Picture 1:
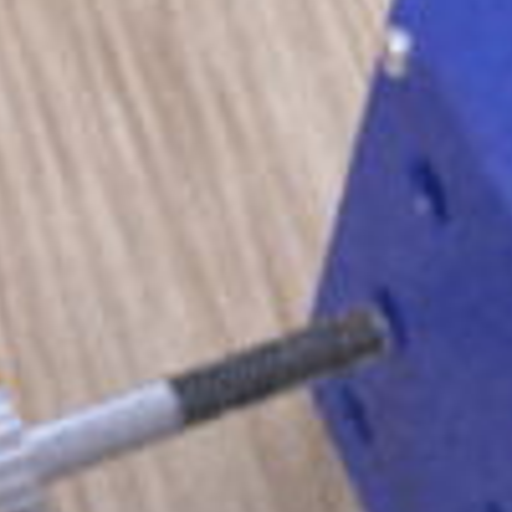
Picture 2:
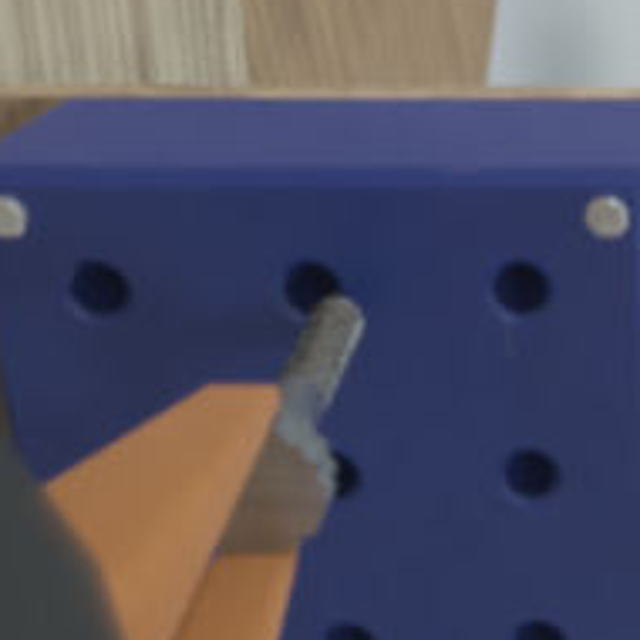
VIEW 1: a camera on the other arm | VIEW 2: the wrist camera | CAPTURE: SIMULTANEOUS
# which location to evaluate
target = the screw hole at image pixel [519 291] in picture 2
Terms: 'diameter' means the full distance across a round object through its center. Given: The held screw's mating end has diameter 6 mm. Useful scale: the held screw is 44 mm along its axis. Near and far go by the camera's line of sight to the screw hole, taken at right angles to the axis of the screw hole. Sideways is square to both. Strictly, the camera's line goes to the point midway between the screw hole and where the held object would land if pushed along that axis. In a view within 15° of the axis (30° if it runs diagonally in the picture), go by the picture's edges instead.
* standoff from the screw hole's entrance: 3 mm
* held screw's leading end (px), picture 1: (376, 330)
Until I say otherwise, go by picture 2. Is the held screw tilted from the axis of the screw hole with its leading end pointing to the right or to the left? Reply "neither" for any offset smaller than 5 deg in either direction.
neither
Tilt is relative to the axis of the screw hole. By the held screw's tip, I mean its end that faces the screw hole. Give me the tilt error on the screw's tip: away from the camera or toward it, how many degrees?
Toward the camera, 1.6°
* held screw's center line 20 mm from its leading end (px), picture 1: (196, 396)
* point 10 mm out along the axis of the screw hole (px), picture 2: (510, 319)
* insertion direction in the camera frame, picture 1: [0.94, -0.26, 0.24]
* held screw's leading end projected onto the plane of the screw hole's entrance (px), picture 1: (404, 320)
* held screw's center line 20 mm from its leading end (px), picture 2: (302, 389)
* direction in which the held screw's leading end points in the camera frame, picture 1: [0.92, -0.28, 0.26]
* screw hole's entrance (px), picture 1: (428, 194)
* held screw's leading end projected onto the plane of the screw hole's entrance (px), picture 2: (343, 311)
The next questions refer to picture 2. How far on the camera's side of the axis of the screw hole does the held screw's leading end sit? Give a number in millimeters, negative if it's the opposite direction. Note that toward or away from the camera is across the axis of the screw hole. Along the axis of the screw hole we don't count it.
-12
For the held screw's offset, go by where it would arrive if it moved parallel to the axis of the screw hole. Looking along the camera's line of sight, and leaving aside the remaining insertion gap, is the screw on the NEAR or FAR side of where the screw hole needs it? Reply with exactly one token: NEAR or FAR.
FAR
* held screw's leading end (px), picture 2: (338, 320)
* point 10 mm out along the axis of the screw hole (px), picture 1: (331, 225)
